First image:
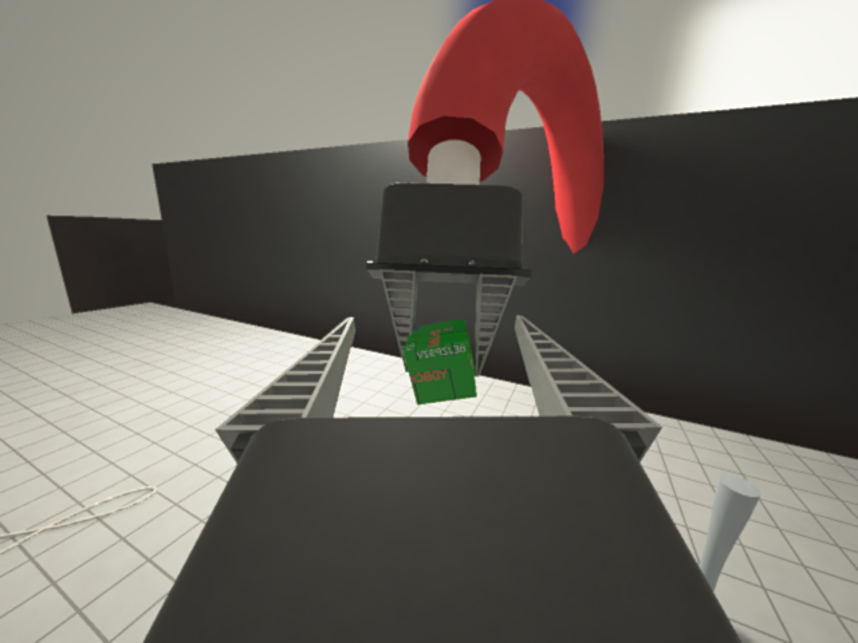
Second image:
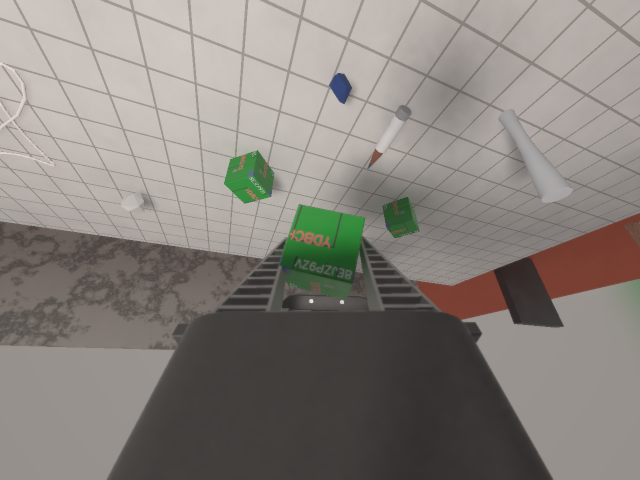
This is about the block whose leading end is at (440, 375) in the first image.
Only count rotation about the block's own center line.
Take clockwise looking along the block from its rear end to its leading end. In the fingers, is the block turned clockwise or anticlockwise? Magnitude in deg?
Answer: 14° clockwise

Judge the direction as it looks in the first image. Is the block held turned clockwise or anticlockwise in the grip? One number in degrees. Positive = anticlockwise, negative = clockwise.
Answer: 14

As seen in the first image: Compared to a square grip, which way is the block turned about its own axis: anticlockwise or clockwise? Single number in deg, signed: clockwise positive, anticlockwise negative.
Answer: -14

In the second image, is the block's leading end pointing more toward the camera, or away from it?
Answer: away
